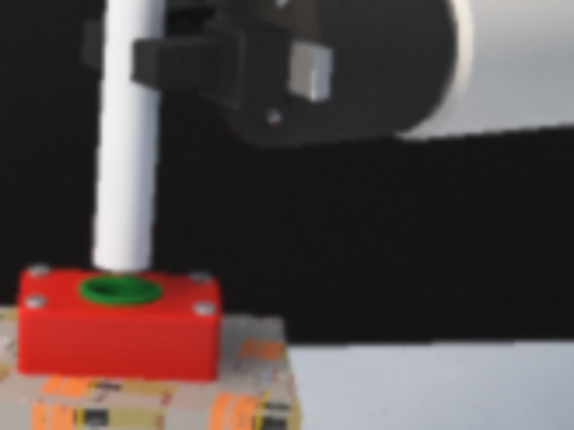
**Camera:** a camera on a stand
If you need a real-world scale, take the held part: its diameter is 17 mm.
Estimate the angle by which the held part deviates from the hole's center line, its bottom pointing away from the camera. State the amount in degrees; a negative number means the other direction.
-1
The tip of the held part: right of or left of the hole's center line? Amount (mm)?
0 mm
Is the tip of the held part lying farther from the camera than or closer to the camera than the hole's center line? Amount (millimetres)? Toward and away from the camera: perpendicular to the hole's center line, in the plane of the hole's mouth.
Unclear from this view: probably between 14 mm closer and 1 mm farther. A closer look or another angle would help.
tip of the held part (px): (121, 263)
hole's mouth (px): (120, 286)
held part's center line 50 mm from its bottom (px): (130, 107)
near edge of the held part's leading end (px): (121, 270)
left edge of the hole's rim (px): (92, 285)
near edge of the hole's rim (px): (119, 295)
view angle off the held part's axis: 73°
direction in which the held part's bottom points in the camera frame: [-0.04, 0.97, 0.23]
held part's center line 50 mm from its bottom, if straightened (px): (128, 108)
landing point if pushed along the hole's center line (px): (120, 288)
